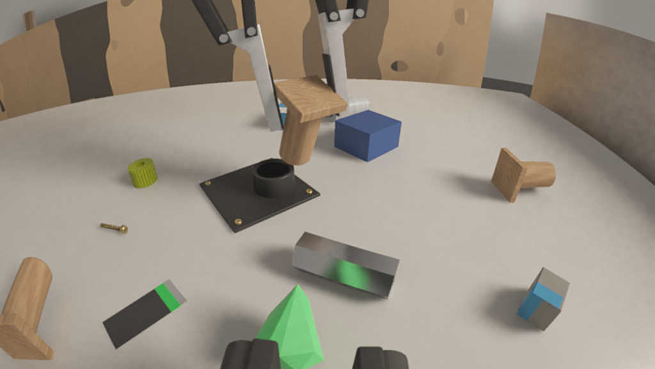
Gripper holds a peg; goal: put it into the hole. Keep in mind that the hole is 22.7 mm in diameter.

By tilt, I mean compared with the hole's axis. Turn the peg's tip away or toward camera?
toward
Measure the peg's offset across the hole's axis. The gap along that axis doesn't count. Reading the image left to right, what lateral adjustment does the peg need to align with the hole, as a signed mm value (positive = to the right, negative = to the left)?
-15 mm
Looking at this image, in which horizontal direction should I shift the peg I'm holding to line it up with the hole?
To the left.
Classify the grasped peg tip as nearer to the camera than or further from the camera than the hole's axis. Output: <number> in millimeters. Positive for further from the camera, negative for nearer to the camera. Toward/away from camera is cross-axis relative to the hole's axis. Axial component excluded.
0
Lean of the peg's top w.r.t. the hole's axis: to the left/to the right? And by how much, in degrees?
Right, 10°
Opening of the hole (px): (272, 168)
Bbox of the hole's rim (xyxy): [256, 160, 289, 176]
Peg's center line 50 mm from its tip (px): (309, 94)
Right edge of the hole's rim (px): (289, 167)
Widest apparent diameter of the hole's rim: 33 px
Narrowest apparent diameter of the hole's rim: 16 px
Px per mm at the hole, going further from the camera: 0.7
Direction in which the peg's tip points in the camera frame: [-0.24, 0.62, 0.74]
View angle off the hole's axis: 60°
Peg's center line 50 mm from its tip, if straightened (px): (292, 82)
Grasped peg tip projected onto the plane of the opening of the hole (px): (294, 166)
